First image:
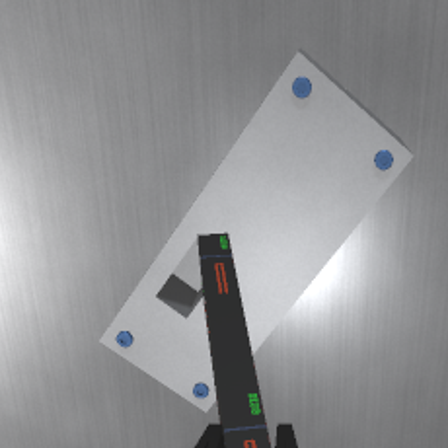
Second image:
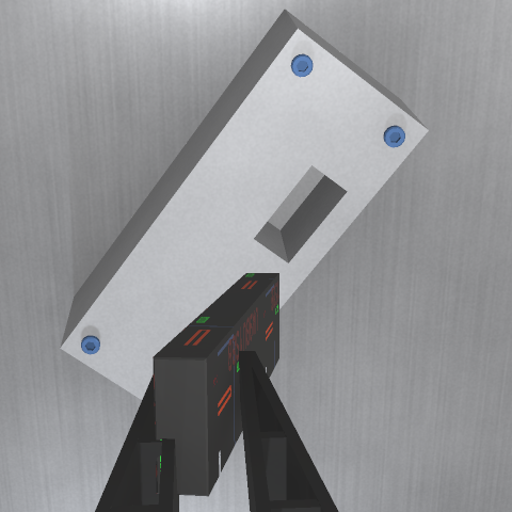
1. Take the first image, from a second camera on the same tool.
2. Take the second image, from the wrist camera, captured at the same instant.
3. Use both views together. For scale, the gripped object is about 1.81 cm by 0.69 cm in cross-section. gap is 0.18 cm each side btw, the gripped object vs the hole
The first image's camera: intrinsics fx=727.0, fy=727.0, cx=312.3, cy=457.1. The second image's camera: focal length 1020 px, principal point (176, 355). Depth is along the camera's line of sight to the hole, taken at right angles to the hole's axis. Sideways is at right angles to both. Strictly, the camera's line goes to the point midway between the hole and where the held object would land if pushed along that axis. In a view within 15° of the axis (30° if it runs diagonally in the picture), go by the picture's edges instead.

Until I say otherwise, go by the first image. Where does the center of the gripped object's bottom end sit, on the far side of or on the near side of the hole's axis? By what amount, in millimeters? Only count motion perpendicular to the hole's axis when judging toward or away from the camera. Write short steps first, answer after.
The first image: tip at (215, 269), hole at (192, 278)
The second image: tip at (262, 315), hole at (299, 215)
Let g be the gap along the axis, d the offset away from the first image's camera, and s the offset to the right in the first image
s ≈ 4.3 mm
In the first image it looks -4.2 mm out along the axis: 0.33 g + 0.94 d - 0.03 s = -4.2
In the second image it looks 17.5 mm out along the axis: 0.32 g - 0.68 d - 0.66 s = 17.5
Solving: g = 31.1 mm, d = -15.3 mm
Answer: 15.3 mm to the near side
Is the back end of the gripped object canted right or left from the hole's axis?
Right
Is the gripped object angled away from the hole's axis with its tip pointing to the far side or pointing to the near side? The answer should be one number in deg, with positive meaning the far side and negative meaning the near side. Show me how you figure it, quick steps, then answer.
Tip at (215, 269)
50 mm back along its center line: (238, 410)
If it were straight, that would be at (182, 353)
The difference has a component of 34.6 px to the far side
At about 5.05 px/mm, that's 34.6 / 5.05 = 6.9 mm
Its back end leans asin(6.9 / 50) = 8° that way, so its tip points to the near side
Answer: -8
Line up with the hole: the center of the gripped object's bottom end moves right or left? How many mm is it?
4.3 mm left
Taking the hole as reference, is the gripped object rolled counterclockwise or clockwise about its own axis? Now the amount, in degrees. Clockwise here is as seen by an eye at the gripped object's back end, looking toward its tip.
39 degrees counterclockwise
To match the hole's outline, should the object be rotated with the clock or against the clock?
with
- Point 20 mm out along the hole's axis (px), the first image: (181, 301)
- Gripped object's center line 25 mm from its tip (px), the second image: (247, 337)
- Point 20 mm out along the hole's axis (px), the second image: (309, 244)
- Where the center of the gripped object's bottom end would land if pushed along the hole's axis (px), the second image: (254, 263)
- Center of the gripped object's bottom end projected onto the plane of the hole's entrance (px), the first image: (228, 236)
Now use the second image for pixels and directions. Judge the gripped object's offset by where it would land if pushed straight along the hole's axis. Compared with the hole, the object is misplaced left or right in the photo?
Left
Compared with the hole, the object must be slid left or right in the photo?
Right
